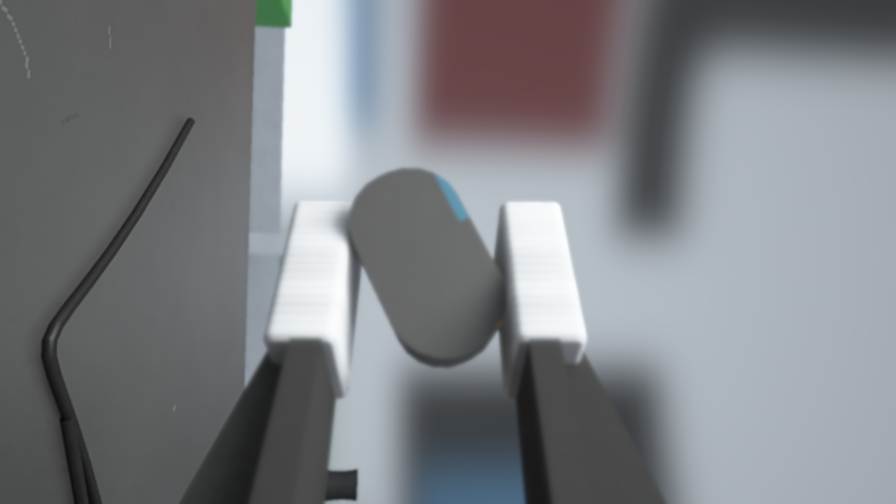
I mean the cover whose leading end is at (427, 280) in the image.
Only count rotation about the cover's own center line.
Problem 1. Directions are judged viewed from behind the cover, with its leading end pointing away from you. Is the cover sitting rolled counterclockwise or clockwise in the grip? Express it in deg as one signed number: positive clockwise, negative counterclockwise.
-26
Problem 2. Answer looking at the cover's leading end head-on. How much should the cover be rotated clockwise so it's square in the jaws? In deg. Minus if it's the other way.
-26
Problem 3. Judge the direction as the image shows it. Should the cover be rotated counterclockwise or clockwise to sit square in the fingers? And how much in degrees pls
clockwise, 26°
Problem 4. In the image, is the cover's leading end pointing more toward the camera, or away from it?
away
